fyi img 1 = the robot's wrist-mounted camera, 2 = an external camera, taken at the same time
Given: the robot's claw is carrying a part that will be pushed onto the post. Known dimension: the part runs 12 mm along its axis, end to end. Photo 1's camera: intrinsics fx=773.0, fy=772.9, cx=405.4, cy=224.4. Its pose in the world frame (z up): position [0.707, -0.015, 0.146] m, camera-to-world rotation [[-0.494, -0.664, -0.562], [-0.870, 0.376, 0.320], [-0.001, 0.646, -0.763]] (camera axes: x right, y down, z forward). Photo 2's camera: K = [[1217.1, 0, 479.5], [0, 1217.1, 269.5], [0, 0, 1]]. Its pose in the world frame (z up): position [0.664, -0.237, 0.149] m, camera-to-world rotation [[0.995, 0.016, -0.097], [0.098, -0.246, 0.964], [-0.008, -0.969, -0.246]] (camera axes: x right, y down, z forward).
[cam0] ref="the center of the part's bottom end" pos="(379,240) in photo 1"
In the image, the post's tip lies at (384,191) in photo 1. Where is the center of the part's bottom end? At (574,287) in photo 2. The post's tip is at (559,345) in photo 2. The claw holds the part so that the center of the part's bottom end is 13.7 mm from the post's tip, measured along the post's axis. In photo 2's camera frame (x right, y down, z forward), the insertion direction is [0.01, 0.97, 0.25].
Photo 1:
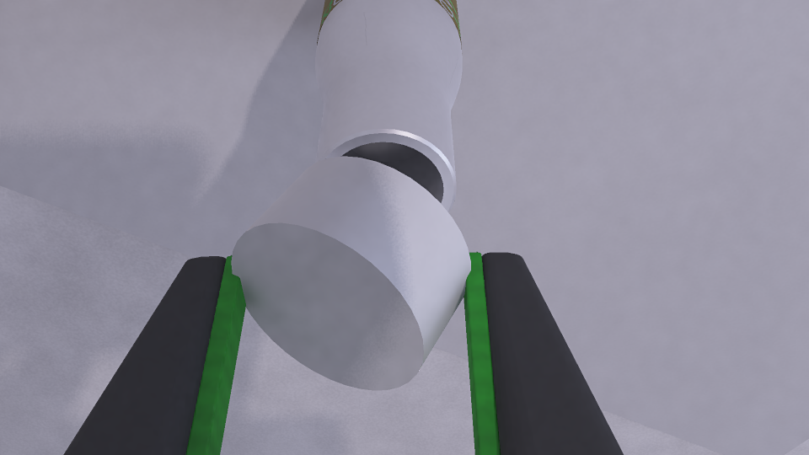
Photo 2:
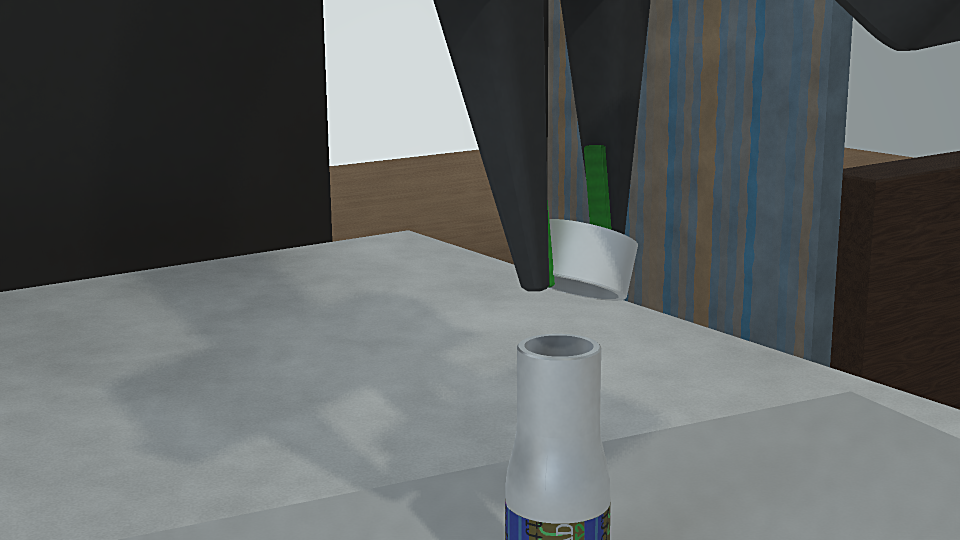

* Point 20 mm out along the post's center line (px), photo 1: (380,304)
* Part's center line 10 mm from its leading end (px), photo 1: (333,299)
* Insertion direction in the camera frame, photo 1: [0.00, -0.65, 0.76]
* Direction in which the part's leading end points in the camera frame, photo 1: [0.45, -0.60, 0.66]
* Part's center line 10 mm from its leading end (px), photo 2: (584,242)
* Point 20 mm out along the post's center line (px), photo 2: (559,256)
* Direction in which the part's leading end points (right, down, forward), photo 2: [-0.23, 0.96, -0.15]
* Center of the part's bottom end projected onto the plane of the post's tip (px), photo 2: (574,348)
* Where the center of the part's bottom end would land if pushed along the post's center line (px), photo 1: (382,167)
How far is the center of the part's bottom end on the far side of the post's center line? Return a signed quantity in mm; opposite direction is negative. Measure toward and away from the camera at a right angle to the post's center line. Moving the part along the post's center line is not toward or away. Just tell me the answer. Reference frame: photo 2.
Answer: -1.7
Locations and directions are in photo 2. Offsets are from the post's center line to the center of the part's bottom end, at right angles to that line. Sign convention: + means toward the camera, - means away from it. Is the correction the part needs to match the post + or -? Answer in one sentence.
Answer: The correction is -.
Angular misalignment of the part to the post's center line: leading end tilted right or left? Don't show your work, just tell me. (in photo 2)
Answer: Left
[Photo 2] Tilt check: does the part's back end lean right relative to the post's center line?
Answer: Yes
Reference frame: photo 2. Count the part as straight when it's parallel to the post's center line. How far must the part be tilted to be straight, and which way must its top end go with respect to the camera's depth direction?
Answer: 24.1 degrees, top end toward the camera
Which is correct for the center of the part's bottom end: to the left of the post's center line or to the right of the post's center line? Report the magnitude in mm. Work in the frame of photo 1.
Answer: Left, 0.4 mm
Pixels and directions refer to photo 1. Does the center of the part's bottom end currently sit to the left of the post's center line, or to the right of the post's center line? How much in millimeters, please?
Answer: Left, 0.4 mm
